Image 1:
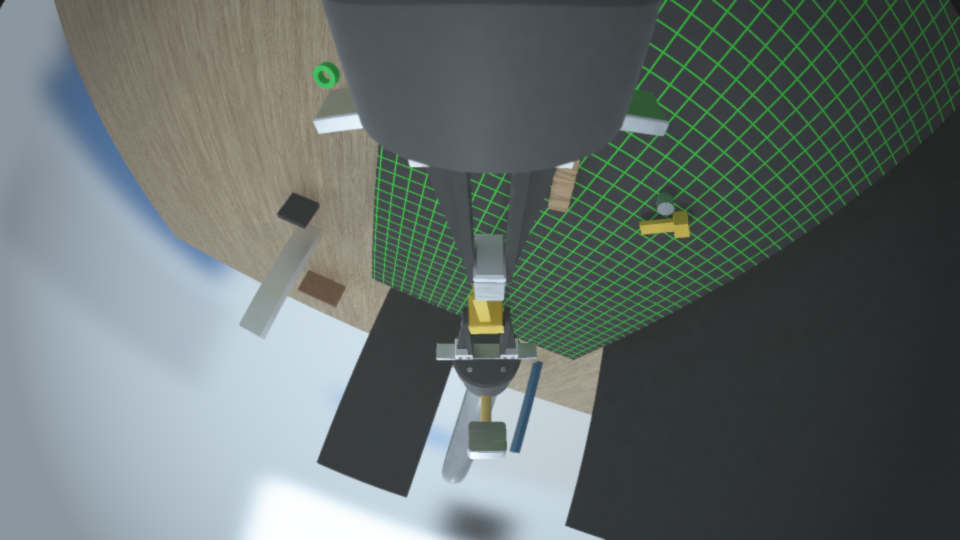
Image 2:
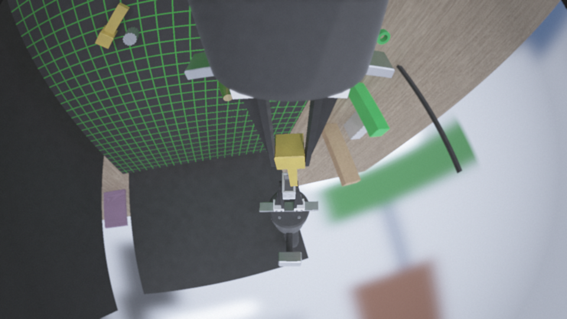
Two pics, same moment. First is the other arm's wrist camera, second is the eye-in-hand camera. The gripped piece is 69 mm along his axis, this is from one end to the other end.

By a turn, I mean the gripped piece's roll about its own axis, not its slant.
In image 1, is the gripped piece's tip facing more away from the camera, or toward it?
Toward
